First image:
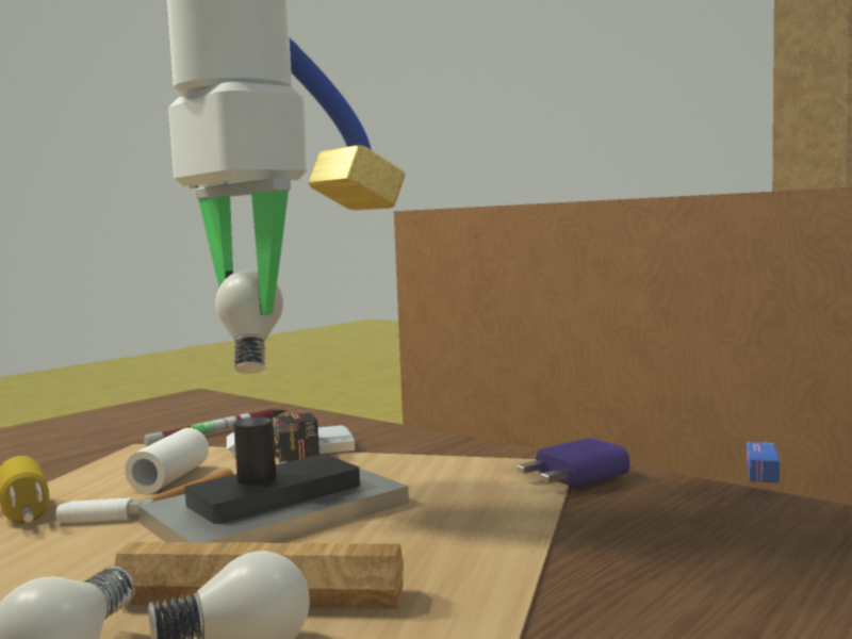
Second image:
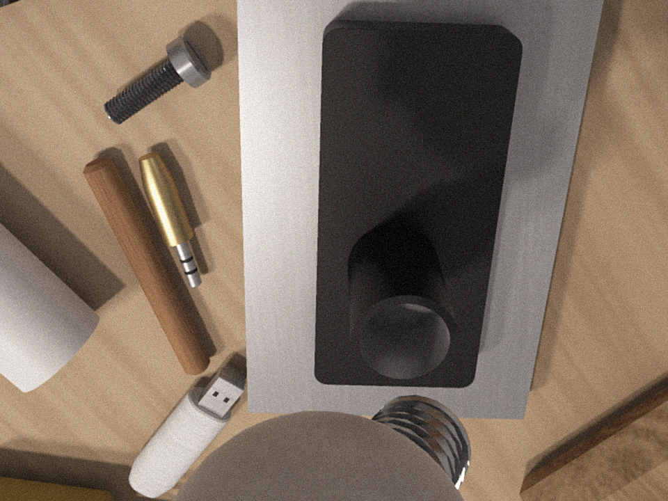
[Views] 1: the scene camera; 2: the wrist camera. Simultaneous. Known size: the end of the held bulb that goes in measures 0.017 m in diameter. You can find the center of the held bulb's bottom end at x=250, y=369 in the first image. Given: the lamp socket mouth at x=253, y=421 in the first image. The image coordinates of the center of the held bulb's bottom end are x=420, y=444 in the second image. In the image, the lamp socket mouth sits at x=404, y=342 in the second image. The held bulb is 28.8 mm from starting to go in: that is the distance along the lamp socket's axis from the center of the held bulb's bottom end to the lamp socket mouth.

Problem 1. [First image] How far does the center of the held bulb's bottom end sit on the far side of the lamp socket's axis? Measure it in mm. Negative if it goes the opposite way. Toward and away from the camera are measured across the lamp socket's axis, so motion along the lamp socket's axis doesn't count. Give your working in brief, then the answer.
The first image: leading end at x=250, y=369, lamp socket at x=253, y=421
The second image: leading end at x=420, y=444, lamp socket at x=404, y=342
Let g be the gap along the axis, d the offset away from the first image's camera, and s the offset to the right in the first image
s ≈ 0.1 mm
In the first image it looks 28.1 mm out along the axis: 0.97 g + 0.22 d = 28.1
In the second image it looks 0.0 mm across the axis (right is positive): -0.79 d + 0.61 s = 0.0
Solving: g = 29.0 mm, d = 0.1 mm
Final answer: 0.1
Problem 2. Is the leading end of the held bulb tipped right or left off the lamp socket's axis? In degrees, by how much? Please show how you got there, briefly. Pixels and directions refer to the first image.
Leading end at x=250, y=369
50 mm back along its center line: x=249, y=284
If it were straight, that would be at x=244, y=275
The difference has a component of 5.2 px right
At about 1.88 px/mm, that's 5.2 / 1.88 = 2.8 mm
Its tail end leans asin(2.8 / 50) = 3° that way, so its leading end points left
Final answer: Left, 3 degrees
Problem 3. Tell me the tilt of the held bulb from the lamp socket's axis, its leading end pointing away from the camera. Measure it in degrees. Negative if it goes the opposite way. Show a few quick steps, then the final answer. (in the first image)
If it were straight, the held bulb would be seen about 81° from end-on
It's seen about 109° from end-on
Its tail end leans 109 - 81 = 28° away from the camera, so its leading end points toward the camera
Final answer: -28
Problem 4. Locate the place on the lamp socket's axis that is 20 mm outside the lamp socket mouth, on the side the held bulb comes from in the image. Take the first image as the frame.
x=250, y=385
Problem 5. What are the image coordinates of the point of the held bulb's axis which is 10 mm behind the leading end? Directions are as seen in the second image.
x=400, y=470
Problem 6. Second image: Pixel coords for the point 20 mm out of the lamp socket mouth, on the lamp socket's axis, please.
x=415, y=408
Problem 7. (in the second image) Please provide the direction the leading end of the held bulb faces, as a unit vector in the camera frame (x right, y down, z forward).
[0.40, -0.15, 0.90]
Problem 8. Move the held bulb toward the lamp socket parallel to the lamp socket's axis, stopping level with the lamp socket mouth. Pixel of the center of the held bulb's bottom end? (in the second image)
x=404, y=342
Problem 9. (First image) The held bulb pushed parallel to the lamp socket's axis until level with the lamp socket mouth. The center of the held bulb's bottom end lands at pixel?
x=253, y=421
